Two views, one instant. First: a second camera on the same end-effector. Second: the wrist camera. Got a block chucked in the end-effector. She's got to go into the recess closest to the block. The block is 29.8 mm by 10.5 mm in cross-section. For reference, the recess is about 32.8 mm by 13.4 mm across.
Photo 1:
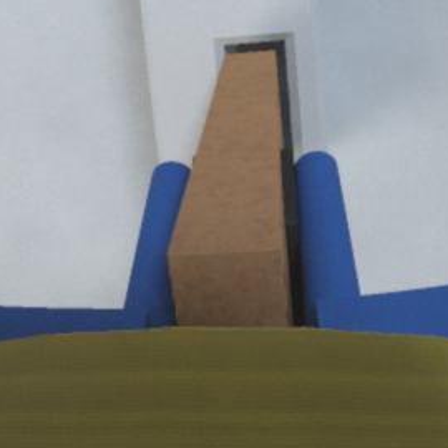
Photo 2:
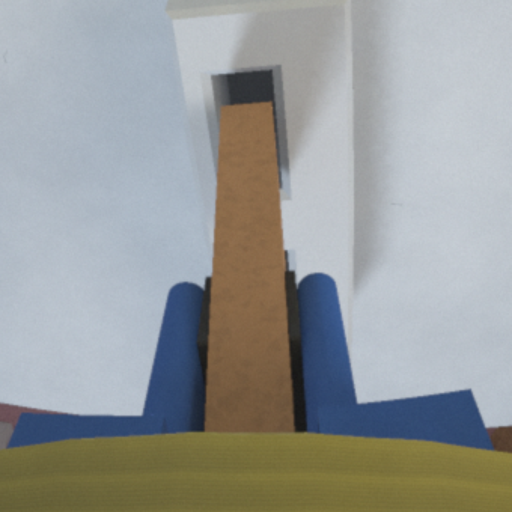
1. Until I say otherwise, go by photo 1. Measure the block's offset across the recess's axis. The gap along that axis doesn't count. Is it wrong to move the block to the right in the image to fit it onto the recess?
No

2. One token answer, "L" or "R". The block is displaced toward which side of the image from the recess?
L

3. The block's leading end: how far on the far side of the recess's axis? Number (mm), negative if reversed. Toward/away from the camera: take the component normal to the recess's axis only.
-1.1

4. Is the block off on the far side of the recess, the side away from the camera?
No

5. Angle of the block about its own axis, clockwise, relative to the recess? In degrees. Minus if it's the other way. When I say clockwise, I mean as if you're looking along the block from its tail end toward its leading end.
0
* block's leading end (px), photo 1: (256, 121)
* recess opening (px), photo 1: (260, 116)
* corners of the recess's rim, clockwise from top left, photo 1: (223, 46), (285, 41), (296, 182), (237, 186)
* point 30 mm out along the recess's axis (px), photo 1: (258, 166)
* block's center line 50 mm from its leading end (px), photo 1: (249, 226)
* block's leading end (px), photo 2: (253, 162)
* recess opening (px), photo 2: (248, 140)
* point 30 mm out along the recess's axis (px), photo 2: (249, 228)
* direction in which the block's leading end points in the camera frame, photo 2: [-0.01, -0.52, 0.86]
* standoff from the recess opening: 7.0 mm
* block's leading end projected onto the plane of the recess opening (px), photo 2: (252, 144)
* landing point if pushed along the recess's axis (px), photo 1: (256, 111)
